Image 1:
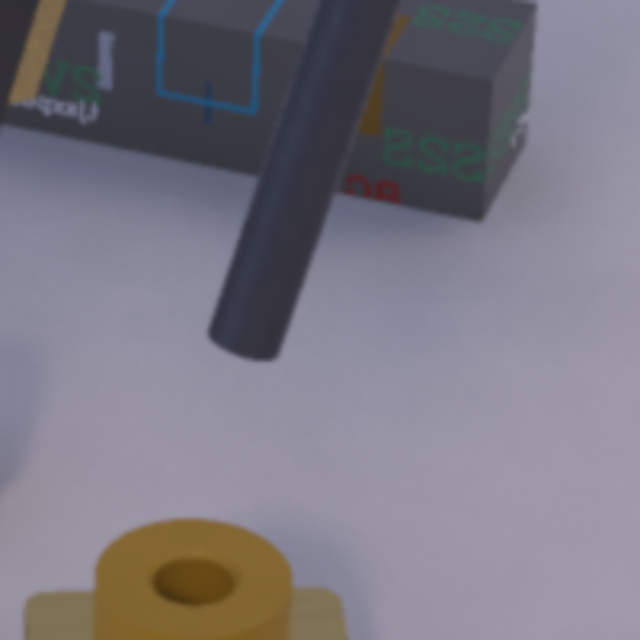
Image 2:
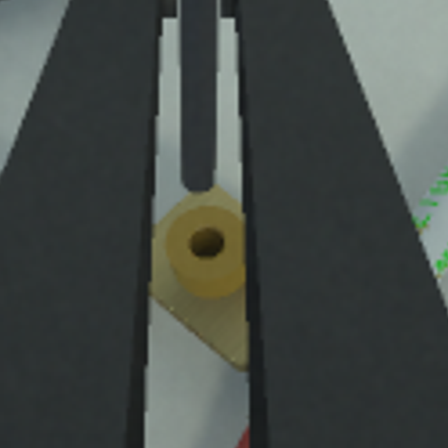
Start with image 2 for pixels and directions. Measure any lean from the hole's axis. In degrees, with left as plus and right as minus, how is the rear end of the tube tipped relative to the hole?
-9°
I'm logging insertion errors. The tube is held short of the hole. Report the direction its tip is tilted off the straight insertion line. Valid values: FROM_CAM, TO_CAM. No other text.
TO_CAM
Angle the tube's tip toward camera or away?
away
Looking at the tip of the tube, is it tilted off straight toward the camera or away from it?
Toward
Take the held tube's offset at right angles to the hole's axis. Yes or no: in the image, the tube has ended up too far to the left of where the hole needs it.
No
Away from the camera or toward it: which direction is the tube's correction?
Toward the camera.
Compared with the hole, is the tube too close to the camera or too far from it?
Too far
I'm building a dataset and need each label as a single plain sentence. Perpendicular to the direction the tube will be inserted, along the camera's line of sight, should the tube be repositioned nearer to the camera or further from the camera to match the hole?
It should be repositioned nearer to the camera.
